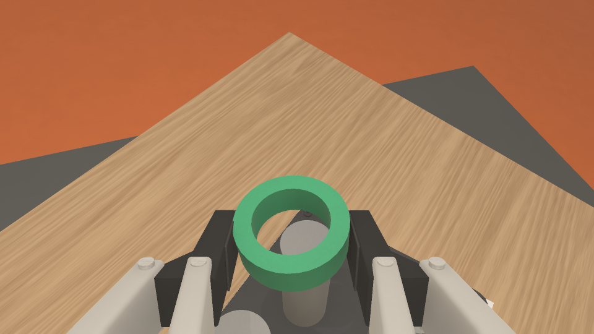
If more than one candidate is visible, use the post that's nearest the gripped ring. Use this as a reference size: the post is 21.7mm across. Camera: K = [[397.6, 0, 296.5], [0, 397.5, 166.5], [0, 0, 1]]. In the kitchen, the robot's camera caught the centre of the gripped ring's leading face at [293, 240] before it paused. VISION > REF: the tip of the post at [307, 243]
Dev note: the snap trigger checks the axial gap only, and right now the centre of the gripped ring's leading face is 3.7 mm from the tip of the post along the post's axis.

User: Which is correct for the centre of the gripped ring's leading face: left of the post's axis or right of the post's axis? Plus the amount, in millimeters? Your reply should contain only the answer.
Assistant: 6 mm left

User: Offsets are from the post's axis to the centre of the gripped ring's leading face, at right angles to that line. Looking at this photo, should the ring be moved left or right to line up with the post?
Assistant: It should be moved right.

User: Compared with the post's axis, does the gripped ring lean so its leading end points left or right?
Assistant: right

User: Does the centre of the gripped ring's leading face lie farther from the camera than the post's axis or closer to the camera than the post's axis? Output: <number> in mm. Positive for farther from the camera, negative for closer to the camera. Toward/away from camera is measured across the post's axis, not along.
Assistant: -1

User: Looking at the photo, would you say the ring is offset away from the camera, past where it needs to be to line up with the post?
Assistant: No

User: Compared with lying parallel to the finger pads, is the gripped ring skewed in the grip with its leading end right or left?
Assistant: right

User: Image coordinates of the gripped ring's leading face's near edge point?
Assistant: [291, 292]

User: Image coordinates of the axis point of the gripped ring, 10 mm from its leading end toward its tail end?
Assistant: [291, 225]

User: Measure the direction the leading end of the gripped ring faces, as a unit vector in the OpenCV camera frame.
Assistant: [0.06, 0.67, 0.74]

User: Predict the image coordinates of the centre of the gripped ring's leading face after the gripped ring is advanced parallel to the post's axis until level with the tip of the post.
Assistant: [293, 245]

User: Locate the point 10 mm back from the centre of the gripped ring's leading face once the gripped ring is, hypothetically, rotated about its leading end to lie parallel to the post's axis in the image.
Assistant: [293, 225]

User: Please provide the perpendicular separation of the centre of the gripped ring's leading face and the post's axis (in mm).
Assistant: 6
